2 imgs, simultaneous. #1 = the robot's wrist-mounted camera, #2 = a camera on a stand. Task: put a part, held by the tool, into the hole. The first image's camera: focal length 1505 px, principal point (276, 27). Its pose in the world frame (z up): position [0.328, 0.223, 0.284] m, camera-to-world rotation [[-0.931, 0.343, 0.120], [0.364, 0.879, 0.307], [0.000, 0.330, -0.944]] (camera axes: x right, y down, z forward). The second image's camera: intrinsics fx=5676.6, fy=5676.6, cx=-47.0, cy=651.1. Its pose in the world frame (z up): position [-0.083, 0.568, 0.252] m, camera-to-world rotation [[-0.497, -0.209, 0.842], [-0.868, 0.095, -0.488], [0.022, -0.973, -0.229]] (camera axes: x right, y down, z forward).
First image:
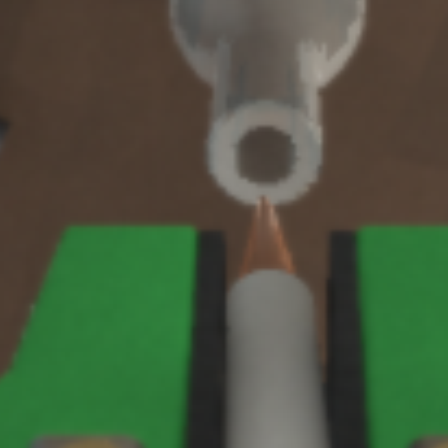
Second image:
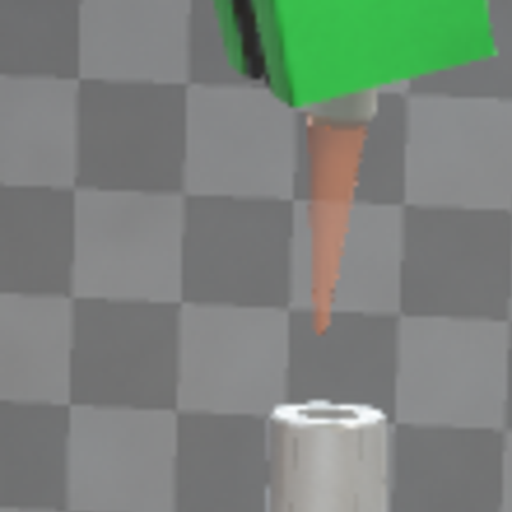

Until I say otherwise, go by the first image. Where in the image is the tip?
(263, 201)

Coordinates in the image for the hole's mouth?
(264, 156)

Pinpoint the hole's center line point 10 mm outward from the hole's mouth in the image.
(263, 202)

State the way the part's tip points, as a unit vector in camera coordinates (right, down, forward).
[-0.03, -0.29, 0.96]

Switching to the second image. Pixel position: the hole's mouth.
(328, 413)

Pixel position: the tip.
(319, 332)

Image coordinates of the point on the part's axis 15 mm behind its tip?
(332, 173)

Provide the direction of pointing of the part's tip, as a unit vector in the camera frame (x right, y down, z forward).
[-0.06, 0.97, 0.25]

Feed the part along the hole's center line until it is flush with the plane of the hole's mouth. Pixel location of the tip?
(316, 413)

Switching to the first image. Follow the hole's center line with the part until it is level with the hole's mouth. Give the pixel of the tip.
(264, 166)

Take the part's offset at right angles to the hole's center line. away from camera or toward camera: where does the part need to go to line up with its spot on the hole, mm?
toward camera, 1.1 mm

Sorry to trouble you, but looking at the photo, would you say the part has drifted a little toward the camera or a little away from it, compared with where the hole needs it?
away

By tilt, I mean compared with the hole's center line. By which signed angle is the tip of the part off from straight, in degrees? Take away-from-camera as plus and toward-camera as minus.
+2.2°

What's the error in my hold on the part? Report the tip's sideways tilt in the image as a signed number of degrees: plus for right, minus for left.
-1.7°

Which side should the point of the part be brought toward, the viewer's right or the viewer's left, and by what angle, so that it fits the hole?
The viewer's right, 1.7°

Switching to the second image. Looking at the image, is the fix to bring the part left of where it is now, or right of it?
The fix is to bring it right.

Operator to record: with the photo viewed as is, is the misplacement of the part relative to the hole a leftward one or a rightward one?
Leftward
